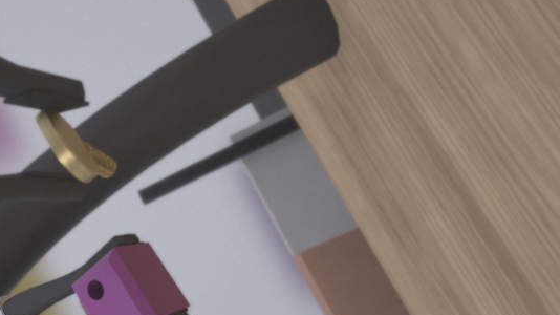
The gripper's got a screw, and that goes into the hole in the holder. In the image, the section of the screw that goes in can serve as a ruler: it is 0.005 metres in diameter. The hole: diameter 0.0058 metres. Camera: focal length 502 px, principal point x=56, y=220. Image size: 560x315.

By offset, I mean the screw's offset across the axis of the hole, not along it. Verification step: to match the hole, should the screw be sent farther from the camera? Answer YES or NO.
YES
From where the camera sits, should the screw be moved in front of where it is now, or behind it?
behind
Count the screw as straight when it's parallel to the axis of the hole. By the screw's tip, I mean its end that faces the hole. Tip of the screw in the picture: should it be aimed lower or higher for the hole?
higher
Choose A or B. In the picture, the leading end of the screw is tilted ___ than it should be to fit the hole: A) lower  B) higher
A
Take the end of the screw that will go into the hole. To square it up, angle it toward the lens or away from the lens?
Toward the lens
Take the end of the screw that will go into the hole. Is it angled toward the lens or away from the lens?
Away from the lens
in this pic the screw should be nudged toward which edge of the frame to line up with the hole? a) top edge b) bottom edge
b
